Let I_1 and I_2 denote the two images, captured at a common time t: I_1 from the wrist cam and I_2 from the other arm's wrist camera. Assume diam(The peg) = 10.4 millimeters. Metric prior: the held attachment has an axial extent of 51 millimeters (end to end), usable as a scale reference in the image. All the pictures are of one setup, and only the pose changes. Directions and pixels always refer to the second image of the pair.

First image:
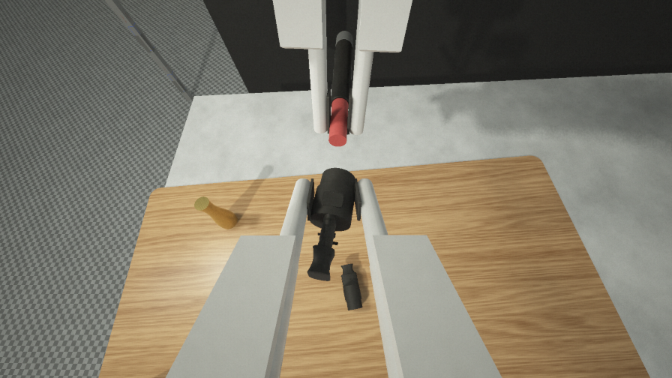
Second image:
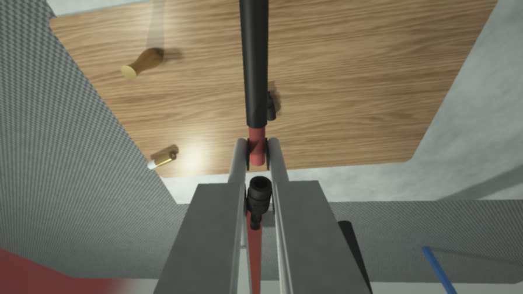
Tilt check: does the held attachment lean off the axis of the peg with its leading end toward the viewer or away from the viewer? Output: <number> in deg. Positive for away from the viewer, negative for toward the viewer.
+2
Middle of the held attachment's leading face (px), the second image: x=260, y=183
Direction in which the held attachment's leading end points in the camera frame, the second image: [0.11, -0.83, -0.55]
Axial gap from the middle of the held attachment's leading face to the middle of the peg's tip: 23.9 mm

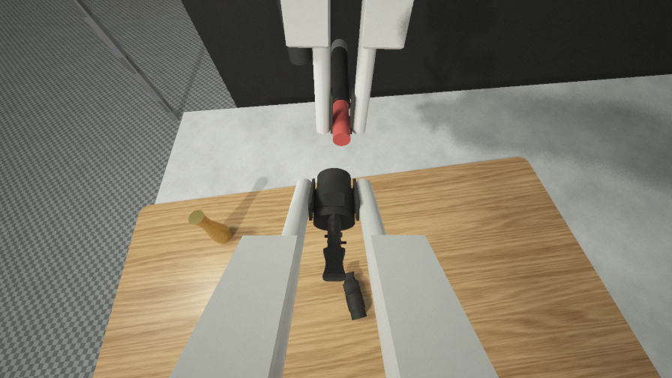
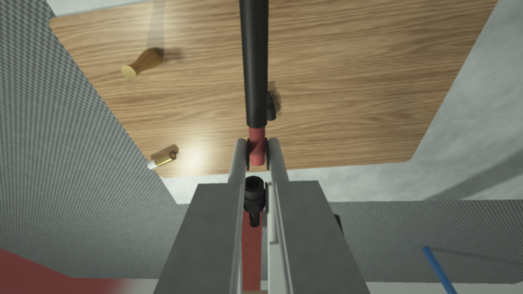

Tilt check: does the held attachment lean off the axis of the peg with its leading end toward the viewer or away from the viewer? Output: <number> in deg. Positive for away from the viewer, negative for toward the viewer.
-2
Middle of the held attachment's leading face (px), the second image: x=252, y=183
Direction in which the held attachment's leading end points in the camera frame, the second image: [-0.01, -0.80, -0.60]
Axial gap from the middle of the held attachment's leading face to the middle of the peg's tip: 25.0 mm

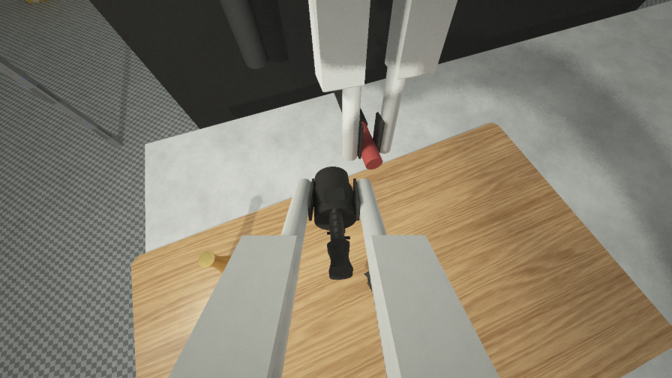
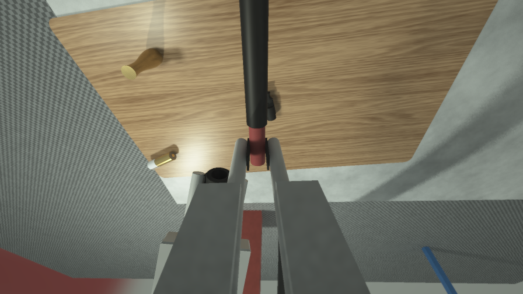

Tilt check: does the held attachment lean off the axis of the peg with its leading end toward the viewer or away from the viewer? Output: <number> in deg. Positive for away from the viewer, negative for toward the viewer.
+7
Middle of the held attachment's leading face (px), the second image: x=219, y=174
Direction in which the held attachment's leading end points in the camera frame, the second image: [0.16, -0.88, -0.45]
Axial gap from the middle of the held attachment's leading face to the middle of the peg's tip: 6.1 mm

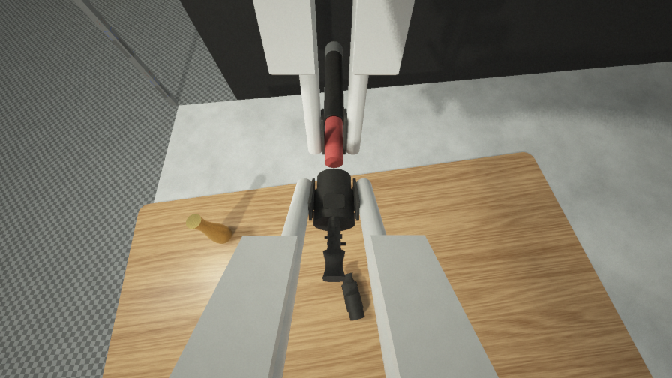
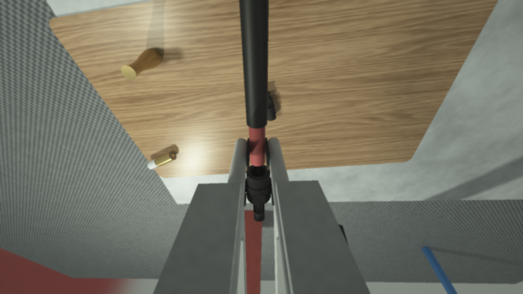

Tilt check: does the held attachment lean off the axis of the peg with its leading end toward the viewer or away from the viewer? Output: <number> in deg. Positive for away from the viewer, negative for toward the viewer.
0
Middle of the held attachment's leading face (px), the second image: x=258, y=171
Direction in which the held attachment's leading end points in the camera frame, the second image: [-0.01, -0.82, -0.58]
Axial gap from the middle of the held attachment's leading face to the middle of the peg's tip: 9.6 mm

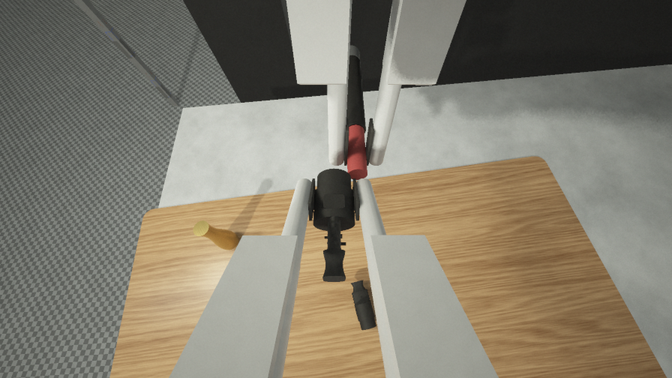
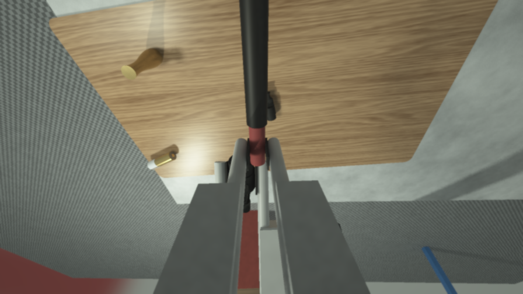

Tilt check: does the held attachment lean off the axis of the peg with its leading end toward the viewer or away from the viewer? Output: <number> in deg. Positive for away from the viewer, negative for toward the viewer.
0
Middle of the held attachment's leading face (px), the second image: x=240, y=159
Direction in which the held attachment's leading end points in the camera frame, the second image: [-0.01, -0.82, -0.58]
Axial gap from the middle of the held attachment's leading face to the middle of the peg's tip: 0.2 mm
